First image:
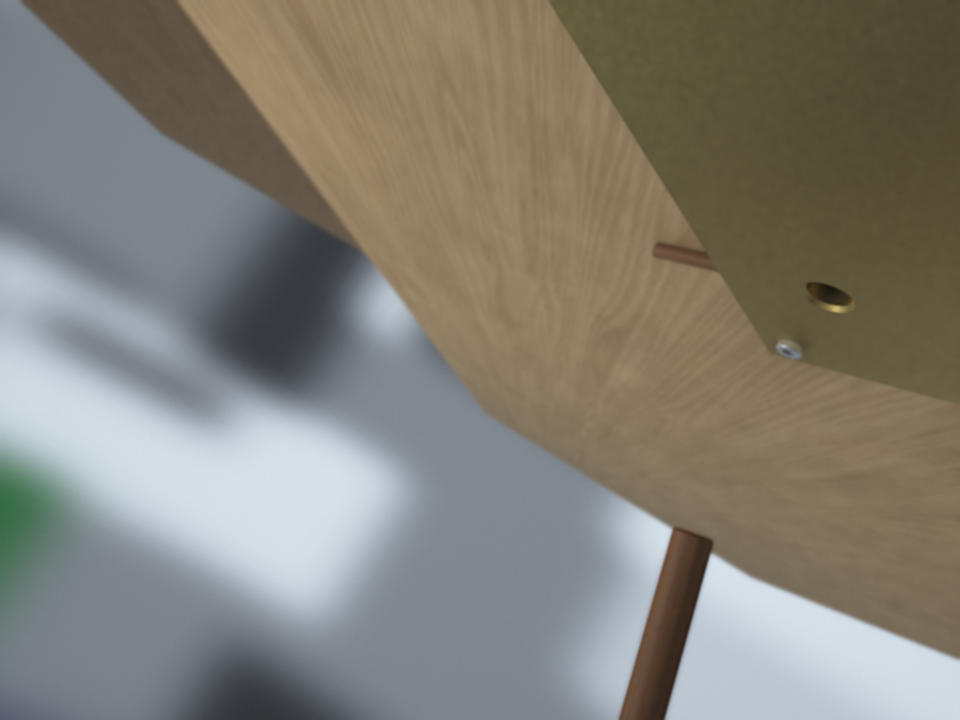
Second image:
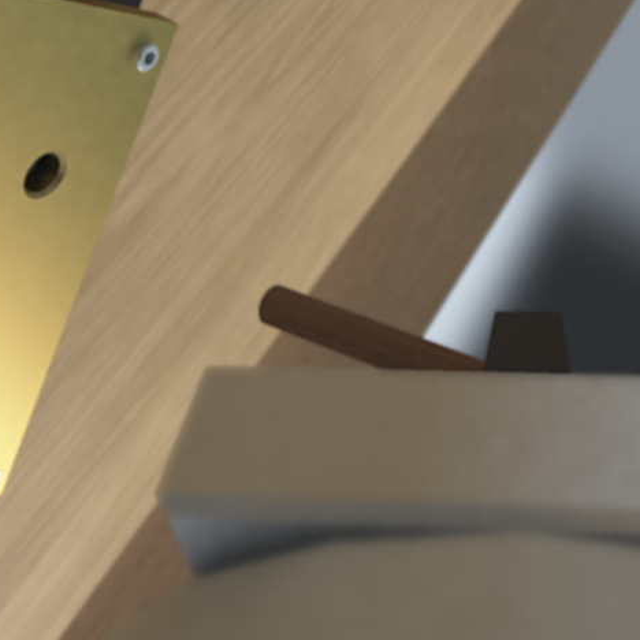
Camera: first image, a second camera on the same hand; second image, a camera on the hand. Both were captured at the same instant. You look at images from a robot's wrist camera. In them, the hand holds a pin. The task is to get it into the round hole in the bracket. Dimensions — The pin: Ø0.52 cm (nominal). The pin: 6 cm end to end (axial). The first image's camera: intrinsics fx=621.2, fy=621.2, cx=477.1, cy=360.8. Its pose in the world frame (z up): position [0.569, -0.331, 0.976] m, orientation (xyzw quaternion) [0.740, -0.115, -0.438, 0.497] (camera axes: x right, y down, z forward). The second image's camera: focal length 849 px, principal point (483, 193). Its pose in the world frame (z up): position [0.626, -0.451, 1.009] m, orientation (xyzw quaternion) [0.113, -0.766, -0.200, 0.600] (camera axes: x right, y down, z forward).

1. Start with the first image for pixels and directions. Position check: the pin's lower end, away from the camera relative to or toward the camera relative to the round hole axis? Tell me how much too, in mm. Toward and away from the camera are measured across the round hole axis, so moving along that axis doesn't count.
toward, 0.1 mm

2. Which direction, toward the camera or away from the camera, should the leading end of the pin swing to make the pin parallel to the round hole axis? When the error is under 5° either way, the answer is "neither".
away

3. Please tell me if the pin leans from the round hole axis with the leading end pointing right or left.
left

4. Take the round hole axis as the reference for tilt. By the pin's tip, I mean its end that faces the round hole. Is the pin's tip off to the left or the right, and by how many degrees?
The left, 13°

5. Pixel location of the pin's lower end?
(693, 533)

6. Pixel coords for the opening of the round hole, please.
(826, 297)

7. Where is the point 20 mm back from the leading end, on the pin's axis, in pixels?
(650, 688)

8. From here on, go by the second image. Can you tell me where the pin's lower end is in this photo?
(270, 303)

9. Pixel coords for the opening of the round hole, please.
(45, 174)

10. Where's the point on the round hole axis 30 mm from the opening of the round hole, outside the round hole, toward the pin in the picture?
(227, 277)

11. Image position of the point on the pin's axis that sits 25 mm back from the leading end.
(443, 369)

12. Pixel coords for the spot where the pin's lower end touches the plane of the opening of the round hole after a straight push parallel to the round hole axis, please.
(45, 175)

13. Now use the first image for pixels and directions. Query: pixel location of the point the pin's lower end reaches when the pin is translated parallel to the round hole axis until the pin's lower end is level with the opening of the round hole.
(826, 297)
